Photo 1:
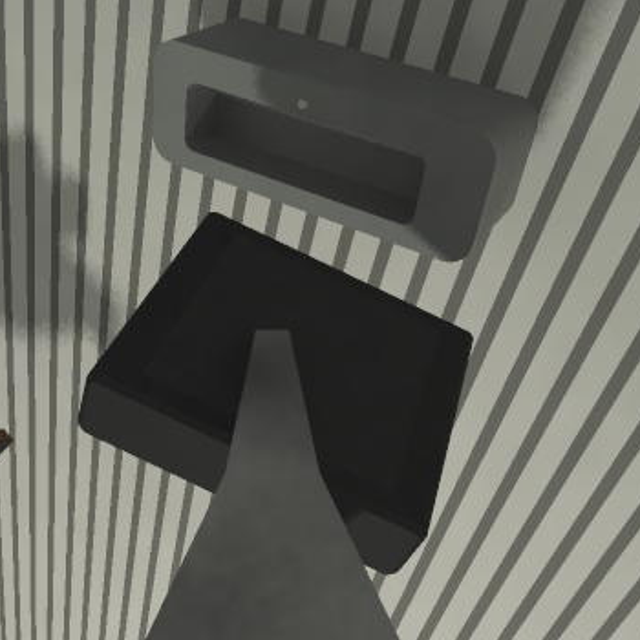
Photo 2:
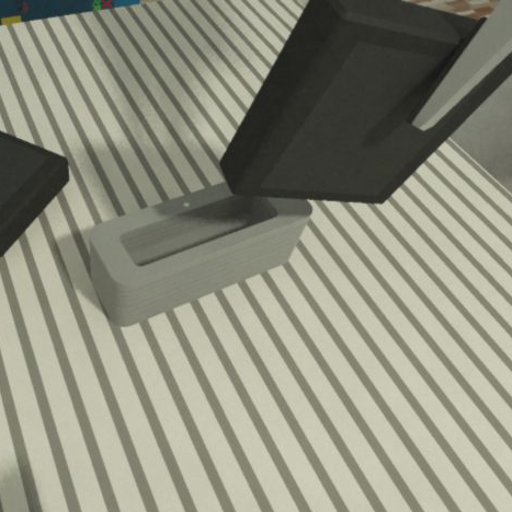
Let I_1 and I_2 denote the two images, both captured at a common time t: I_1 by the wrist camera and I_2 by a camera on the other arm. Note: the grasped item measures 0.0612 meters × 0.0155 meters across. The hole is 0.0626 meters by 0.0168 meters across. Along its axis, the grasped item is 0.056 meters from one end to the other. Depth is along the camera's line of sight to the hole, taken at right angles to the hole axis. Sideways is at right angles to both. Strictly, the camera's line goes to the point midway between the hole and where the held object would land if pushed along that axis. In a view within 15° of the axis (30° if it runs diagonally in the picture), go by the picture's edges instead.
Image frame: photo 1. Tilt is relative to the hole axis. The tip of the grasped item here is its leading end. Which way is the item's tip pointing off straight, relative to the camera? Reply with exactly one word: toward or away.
away
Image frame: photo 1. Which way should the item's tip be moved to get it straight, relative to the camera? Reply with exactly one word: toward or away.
toward
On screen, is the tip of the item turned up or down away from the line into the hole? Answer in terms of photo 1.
up
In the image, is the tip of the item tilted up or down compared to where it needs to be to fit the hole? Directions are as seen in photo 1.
up
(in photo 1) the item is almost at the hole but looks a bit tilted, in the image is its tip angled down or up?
its tip is angled up.
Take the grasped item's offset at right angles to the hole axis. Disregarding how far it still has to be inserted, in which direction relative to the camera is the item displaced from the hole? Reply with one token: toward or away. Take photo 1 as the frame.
toward
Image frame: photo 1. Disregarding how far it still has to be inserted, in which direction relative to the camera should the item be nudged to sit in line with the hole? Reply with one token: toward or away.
away
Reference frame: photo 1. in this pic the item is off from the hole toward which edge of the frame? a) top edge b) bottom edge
b
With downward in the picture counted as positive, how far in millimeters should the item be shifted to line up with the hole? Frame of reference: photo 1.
-30.0 mm
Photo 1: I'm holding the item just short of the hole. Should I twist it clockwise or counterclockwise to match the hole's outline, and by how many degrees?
Counterclockwise, 14 degrees.
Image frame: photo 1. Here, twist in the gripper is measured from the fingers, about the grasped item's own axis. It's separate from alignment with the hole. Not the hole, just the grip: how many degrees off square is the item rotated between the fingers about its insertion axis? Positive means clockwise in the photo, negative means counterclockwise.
22°
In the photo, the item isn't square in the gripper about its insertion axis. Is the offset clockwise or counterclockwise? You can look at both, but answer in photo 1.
Clockwise
